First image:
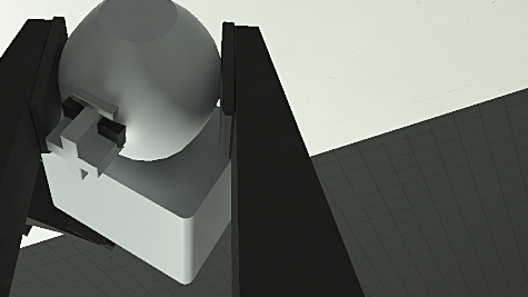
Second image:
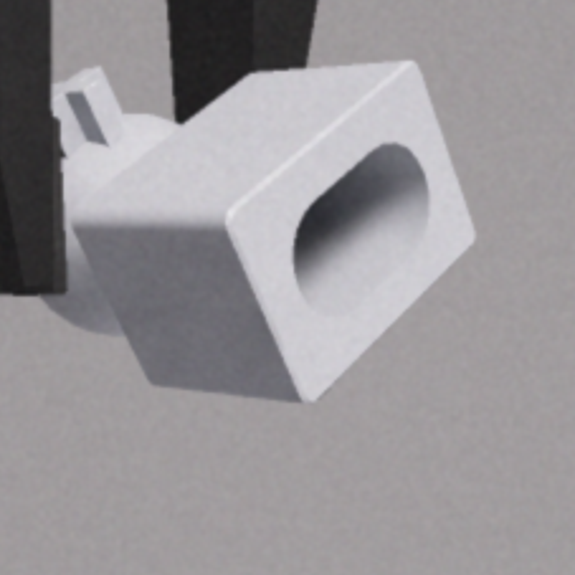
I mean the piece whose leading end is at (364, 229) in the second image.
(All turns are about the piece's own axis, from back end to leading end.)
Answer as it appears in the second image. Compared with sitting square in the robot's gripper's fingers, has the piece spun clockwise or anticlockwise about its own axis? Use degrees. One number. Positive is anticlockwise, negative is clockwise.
30

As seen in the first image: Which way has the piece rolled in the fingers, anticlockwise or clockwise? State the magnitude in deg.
clockwise, 30°
